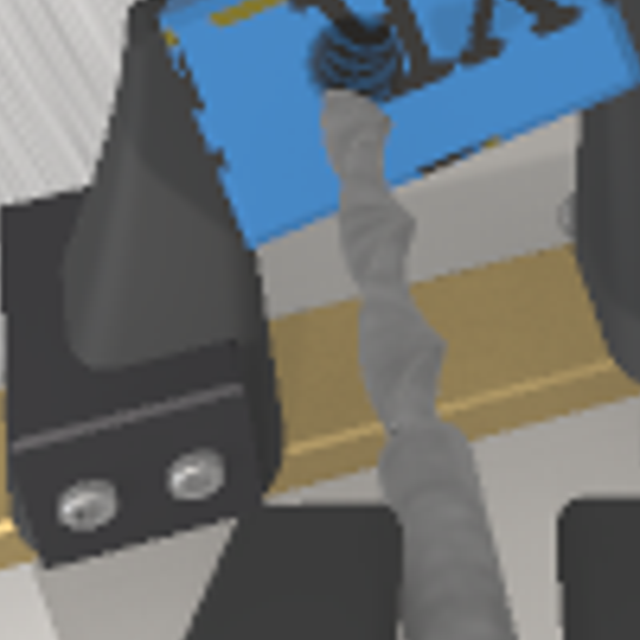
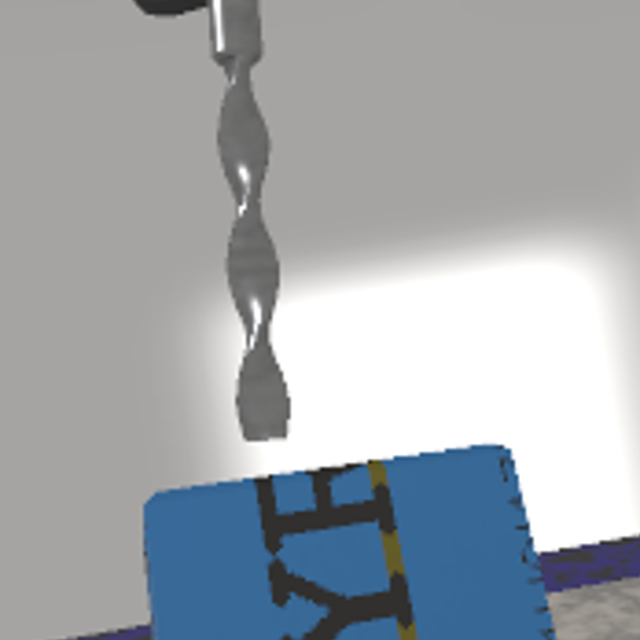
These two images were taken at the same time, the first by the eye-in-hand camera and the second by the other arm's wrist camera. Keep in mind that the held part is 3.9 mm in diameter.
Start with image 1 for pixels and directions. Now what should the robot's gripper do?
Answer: Swing the held part's rear end 8.1 degrees left and 10.8 degrees towards the camera, pivoting on its leading end. Shift the held part 1.5 mm towards the camera. Then slide it straight in.
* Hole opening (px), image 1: (357, 64)
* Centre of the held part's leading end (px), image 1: (353, 108)
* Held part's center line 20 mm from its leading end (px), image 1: (397, 325)
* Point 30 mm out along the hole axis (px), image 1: (340, 265)
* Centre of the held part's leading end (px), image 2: (266, 440)
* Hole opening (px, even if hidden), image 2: (280, 491)
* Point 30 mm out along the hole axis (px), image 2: (225, 131)
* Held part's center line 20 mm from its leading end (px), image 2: (246, 172)
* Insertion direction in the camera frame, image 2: [0.18, 0.91, -0.37]
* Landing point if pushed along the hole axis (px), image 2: (273, 489)
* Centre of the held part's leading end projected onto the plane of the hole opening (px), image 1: (355, 90)
